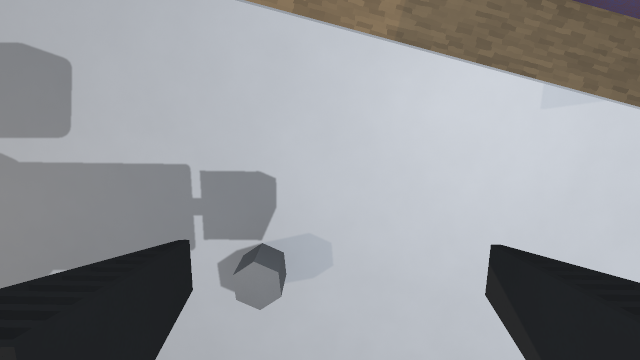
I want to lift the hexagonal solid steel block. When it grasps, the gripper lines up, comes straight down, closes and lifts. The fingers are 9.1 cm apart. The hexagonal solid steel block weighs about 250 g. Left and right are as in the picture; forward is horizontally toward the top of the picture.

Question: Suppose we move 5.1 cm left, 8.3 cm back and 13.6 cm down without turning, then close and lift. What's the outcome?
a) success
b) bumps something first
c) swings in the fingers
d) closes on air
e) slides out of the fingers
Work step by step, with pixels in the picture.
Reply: Open fingertips: (197, 289) and (323, 291)
Their height above the table: 3.1 cm
Way in: clear.
The fingers overlap it by 0.3 cm from their tips.
Width at the pads: 3.3 cm
Once gripped, the pads press on it head-on.
Weight: about 250 g
Center of mass: (261, 275), 0.5 cm horizontally from the middle of where it's gripped
The pads can hold that.
Answer: a
